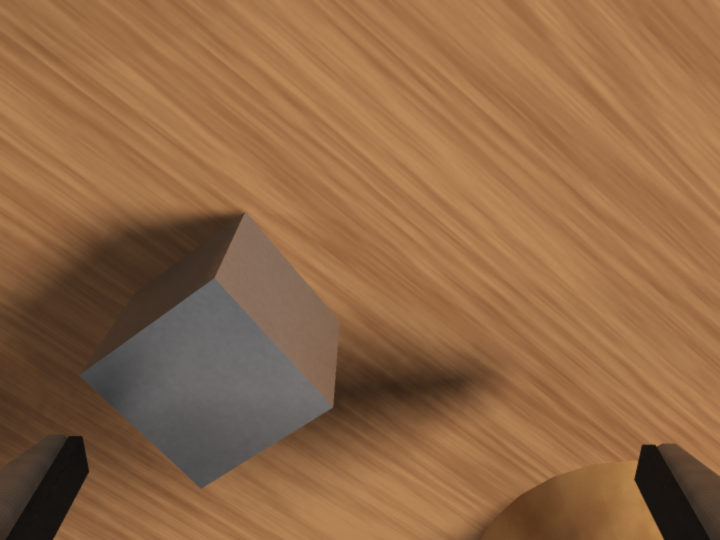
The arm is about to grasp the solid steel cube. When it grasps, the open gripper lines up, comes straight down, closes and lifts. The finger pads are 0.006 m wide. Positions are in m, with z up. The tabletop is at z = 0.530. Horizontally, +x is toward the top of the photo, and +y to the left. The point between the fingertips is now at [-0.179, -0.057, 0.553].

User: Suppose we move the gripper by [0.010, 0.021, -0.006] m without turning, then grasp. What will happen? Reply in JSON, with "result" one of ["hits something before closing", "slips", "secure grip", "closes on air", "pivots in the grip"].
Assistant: {"result": "secure grip"}
